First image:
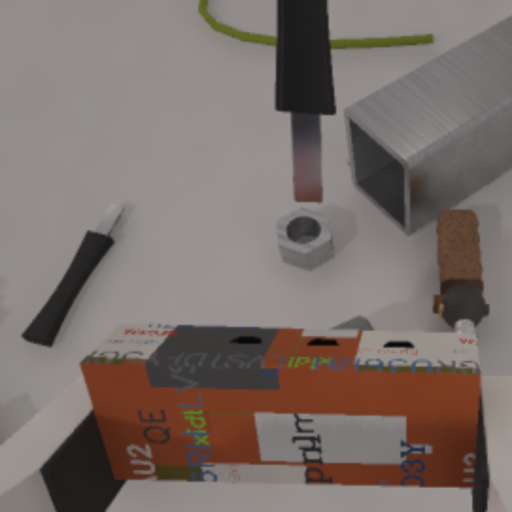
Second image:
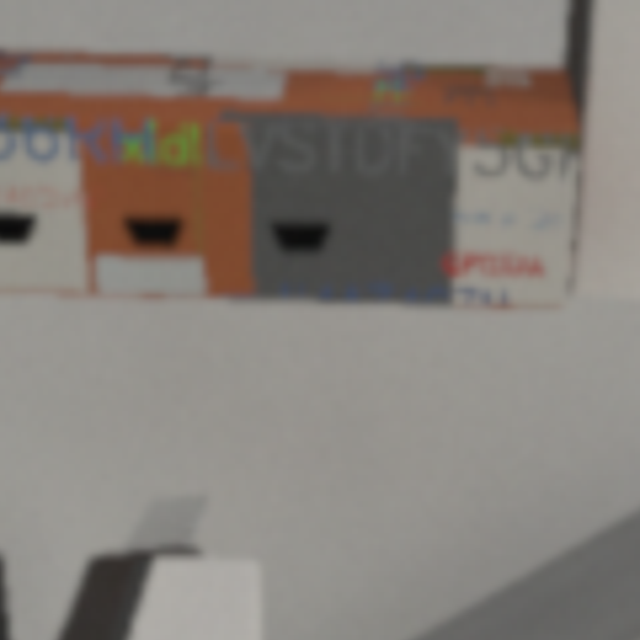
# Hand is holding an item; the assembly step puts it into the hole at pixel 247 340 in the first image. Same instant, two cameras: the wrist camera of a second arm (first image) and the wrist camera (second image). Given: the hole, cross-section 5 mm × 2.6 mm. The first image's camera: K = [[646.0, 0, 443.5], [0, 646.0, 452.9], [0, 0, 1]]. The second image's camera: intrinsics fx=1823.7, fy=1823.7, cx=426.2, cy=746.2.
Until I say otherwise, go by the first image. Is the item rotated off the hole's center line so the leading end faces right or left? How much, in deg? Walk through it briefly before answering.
Leading end at (308, 200)
20 mm back along its center line: (303, 53)
If it were straight, that would be at (296, 50)
The difference has a component of 6.3 px right
At about 7.3 px/mm, that's 6.3 / 7.3 = 0.9 mm
Its tail end leans asin(0.9 / 20) = 3° that way, so its leading end points left
Final answer: Left, 3°
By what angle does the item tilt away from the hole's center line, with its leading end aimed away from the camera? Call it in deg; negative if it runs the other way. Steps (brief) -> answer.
If it were straight, the item would be seen about 78° from end-on
It's seen about 71° from end-on
Its tail end leans 78 - 71 = 7° towards the camera, so its leading end points away from the camera
Final answer: 7
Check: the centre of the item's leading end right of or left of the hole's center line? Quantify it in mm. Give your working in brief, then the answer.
Leading end at (308, 200), hole at (247, 340)
Gap along the axis ≈ 17.3 mm
Pushed straight in, it lands at (316, 305)
Its miss has a component of 72.8 px right
Scale that way ≈ 6.31 px/mm
Offset = 72.8 / 6.31 = 11.5 mm
Final answer: Right, 11.5 mm
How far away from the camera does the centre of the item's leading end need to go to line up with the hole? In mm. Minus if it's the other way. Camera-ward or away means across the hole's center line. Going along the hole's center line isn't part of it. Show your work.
The first image: leading end at (308, 200), hole at (247, 340)
The second image: leading end at (182, 508), hole at (300, 237)
Let g be the gap along the axis, d the offset away from the first image's camera, and s the offset to the right in the first image
s ≈ 11.5 mm
In the first image it looks 20.7 mm out along the axis: 0.92 g + 0.39 d - 0.02 s = 20.7
In the second image it looks 21.4 mm out along the axis: 0.33 g + 0.86 d + 0.4 s = 21.4
Solving: g = 17.3 mm, d = 12.9 mm
Final answer: -12.9
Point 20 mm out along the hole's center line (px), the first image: (227, 202)
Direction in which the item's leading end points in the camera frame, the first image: [-0.10, 0.77, 0.63]
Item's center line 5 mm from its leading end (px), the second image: (169, 532)
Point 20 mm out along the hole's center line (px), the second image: (282, 331)
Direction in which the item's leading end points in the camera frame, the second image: [0.07, -0.47, 0.88]
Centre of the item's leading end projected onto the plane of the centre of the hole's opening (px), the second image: (206, 415)
